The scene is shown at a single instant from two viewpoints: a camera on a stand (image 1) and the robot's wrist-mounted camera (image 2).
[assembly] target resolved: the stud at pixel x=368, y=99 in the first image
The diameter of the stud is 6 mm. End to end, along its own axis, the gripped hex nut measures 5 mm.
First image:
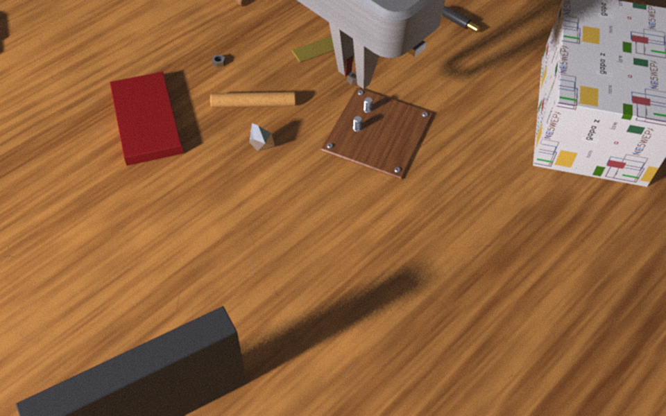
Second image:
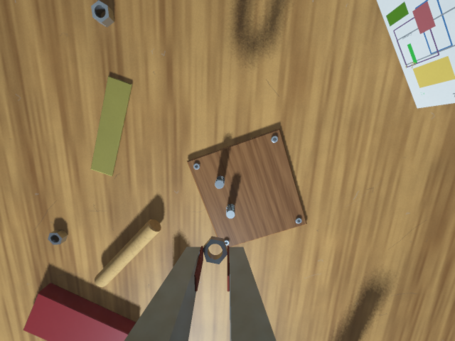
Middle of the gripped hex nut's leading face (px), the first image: (353, 82)
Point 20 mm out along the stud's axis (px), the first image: (370, 81)
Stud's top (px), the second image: (219, 184)
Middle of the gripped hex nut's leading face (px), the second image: (215, 247)
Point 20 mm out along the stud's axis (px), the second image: (216, 195)
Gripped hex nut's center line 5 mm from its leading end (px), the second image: (215, 251)
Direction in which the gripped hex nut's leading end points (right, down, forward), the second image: [-0.01, 0.10, 1.00]
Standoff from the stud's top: 3.5 cm
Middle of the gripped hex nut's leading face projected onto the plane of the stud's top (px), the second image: (220, 214)
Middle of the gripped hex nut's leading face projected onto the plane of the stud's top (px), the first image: (351, 114)
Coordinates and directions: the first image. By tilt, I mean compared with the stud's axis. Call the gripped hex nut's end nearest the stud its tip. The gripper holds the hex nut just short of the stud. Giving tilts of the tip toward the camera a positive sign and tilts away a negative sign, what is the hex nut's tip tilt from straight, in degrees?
+13°
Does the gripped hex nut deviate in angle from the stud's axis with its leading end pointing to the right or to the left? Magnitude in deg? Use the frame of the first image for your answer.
Left, 12°
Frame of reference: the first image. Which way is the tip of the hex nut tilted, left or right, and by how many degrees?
Left, 12 degrees
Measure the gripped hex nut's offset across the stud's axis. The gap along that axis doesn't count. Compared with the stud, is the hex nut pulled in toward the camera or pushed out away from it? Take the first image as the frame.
Pulled in
